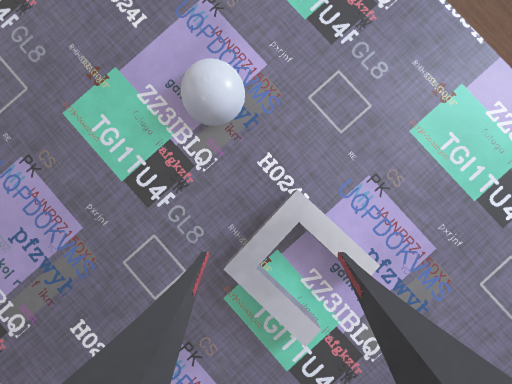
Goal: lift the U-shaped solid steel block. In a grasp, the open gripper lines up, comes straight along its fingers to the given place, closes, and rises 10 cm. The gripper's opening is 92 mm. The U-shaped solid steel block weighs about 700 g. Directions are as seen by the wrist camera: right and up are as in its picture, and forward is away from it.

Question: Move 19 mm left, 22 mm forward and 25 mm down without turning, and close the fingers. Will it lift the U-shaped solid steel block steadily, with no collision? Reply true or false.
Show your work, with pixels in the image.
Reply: Open fingertips: (190, 277) and (303, 278)
Their height above the table: 24 mm
Way in: clear.
Between the pads: nothing. They close 4 mm short of it.
Answer: false

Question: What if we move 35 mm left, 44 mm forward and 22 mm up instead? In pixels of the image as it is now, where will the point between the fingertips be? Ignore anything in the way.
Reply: (230, 216)

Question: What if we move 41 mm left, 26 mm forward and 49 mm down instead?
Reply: (220, 304)

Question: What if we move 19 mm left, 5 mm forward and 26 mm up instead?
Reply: (246, 216)
